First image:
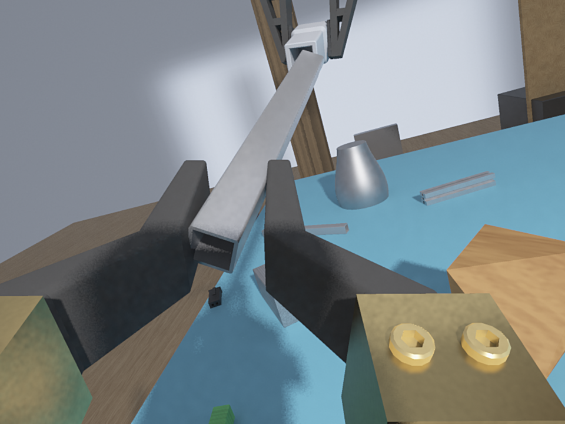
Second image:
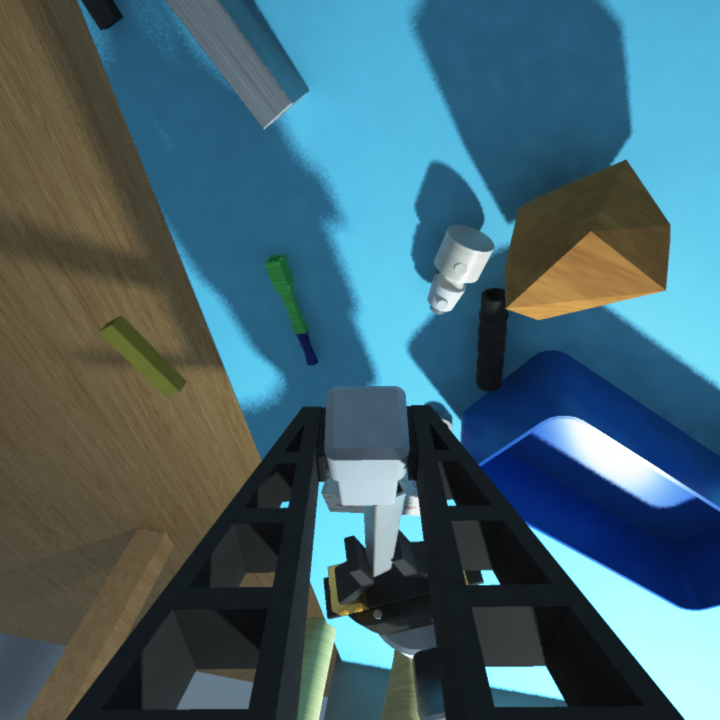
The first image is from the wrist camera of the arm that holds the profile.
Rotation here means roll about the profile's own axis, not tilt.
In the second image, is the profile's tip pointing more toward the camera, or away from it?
toward
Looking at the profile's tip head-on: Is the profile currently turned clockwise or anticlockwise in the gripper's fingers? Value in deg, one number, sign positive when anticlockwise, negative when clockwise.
13
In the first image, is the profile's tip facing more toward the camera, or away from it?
away
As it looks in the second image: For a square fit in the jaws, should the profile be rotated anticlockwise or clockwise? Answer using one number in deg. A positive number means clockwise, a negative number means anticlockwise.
13
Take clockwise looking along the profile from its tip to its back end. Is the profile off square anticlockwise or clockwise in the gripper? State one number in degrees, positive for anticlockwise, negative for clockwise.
13
